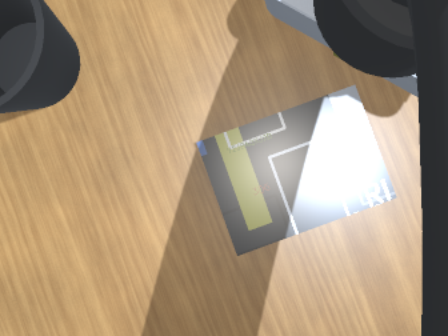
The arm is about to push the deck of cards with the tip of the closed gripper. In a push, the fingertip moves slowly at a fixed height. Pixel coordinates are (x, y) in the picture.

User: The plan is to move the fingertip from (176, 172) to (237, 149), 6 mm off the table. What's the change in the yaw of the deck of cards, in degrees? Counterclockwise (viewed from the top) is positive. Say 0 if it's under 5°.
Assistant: -13

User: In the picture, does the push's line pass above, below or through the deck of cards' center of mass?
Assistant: Above it

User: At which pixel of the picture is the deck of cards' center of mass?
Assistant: (295, 169)

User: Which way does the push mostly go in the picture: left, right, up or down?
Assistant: right
